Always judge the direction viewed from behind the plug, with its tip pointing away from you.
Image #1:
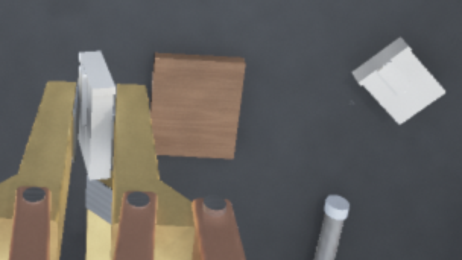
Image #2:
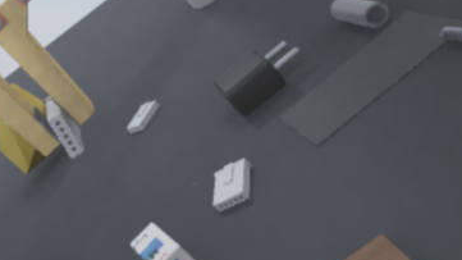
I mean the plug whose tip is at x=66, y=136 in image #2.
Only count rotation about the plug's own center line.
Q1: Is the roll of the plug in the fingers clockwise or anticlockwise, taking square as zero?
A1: Anticlockwise
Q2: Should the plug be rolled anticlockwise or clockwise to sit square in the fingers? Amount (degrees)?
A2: Clockwise, 13°
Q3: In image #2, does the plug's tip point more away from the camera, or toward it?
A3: Toward
